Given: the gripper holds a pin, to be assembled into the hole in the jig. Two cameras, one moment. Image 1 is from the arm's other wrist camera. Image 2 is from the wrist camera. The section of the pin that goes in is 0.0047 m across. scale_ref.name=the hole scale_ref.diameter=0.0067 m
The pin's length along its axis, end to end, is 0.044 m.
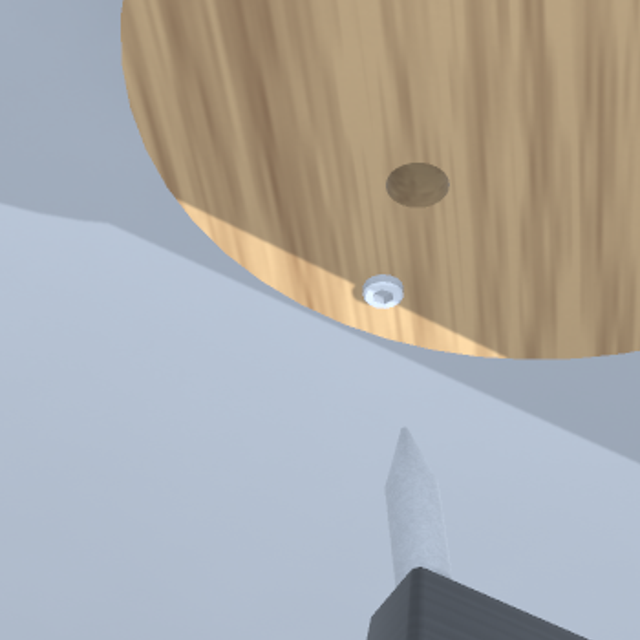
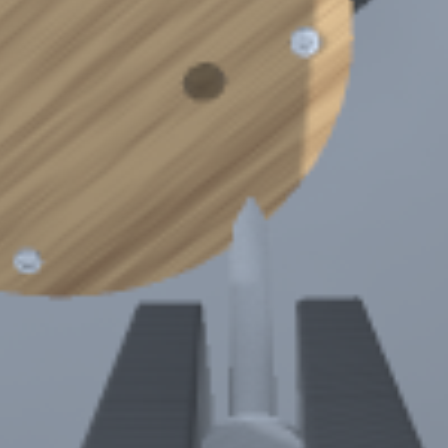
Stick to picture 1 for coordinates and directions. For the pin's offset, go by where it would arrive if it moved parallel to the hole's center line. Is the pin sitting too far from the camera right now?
Yes
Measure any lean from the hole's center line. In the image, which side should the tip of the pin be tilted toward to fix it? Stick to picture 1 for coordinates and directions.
Right
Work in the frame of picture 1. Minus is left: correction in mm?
1.5 mm
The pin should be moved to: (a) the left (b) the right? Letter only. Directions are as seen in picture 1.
b
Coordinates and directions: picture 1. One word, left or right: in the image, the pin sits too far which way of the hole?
left
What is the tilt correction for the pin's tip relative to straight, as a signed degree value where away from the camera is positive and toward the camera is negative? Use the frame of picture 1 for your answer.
-9°
